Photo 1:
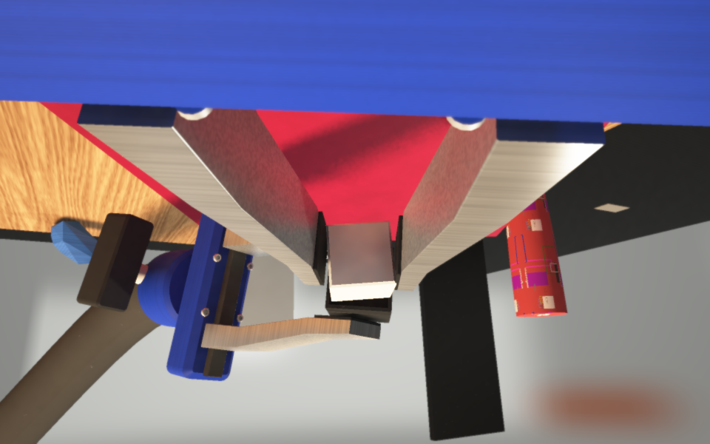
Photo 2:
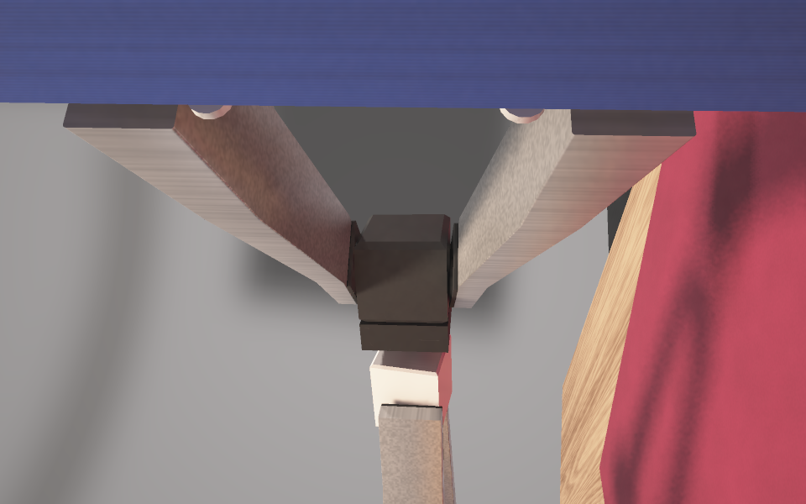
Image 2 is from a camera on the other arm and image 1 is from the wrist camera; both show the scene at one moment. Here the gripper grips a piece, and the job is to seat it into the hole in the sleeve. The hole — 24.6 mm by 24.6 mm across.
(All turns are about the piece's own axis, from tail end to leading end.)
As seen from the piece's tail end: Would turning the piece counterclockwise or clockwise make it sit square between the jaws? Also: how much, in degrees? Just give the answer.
8.3 degrees clockwise

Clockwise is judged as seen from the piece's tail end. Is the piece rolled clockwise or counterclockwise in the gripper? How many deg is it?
8.3 degrees counterclockwise

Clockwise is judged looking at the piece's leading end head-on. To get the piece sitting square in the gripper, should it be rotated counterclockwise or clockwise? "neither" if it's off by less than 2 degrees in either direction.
counterclockwise
